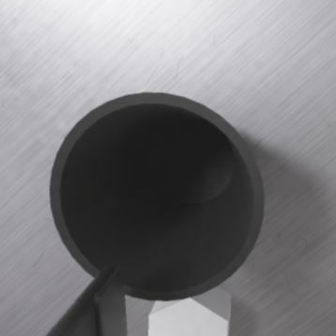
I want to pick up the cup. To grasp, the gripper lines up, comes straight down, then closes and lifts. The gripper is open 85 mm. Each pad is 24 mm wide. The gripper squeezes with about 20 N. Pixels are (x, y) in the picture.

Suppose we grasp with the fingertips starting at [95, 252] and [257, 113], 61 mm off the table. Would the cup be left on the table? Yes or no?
No
